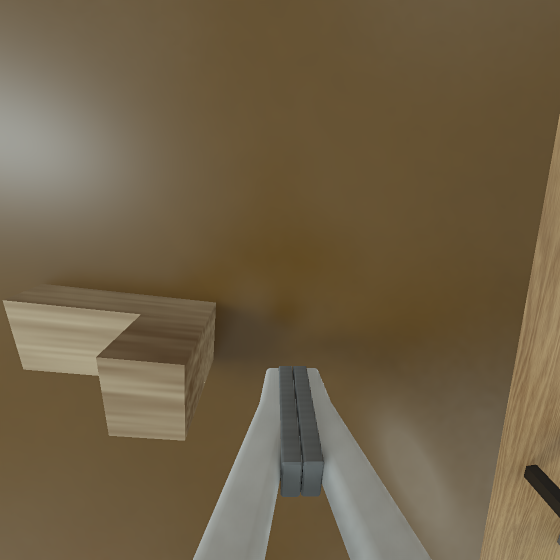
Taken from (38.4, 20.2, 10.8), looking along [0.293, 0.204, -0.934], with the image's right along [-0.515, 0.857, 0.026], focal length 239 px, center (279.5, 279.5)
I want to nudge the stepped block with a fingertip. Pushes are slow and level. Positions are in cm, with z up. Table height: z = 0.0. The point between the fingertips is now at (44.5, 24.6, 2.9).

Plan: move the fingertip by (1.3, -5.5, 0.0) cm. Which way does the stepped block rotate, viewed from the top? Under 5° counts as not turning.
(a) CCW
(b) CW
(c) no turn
a
